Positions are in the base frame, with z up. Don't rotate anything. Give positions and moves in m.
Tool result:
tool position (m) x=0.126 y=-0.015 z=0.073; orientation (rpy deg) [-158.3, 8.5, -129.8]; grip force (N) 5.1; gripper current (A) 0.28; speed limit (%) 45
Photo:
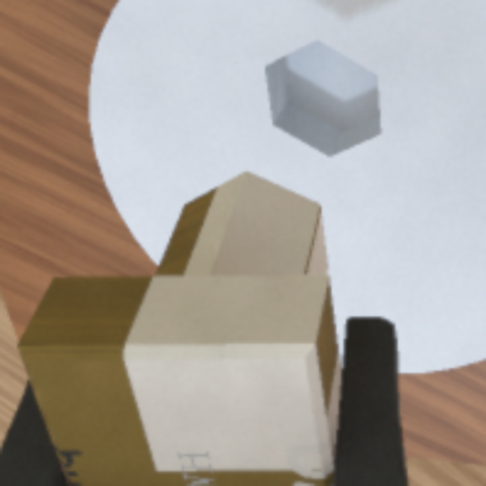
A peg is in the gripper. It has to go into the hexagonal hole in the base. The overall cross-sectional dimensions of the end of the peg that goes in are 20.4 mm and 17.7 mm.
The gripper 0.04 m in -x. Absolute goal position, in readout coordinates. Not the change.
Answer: x=0.086 y=-0.015 z=0.073
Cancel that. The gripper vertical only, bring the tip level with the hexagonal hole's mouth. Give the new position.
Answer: x=0.126 y=-0.015 z=0.038
